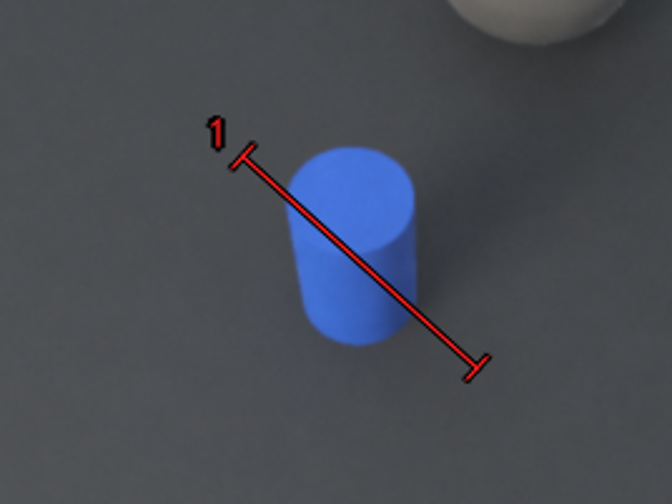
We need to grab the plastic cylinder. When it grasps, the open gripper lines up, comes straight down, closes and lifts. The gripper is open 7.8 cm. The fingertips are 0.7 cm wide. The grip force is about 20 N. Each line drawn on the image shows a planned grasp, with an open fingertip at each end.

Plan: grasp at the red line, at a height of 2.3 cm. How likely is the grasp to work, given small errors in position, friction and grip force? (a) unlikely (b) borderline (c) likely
c
